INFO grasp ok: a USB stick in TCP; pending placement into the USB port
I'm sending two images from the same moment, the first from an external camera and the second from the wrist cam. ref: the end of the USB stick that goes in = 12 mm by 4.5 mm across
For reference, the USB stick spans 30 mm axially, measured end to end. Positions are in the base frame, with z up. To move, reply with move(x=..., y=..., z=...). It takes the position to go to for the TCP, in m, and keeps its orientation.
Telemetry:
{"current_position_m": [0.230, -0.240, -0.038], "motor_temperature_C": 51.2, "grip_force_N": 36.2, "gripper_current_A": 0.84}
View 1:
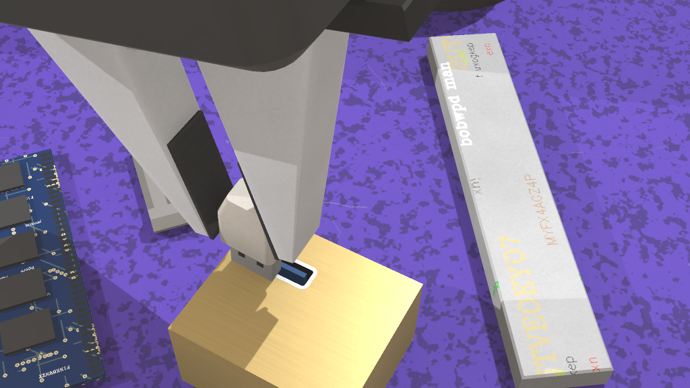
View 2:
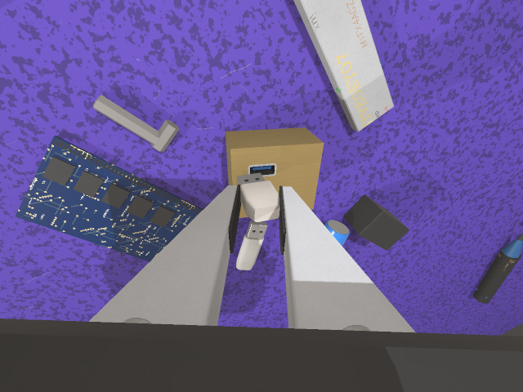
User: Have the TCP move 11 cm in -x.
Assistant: move(x=0.120, y=-0.240, z=-0.038)

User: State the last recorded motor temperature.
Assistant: 51.2 C

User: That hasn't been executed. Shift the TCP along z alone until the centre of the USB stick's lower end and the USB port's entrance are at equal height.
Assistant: move(x=0.230, y=-0.240, z=-0.039)
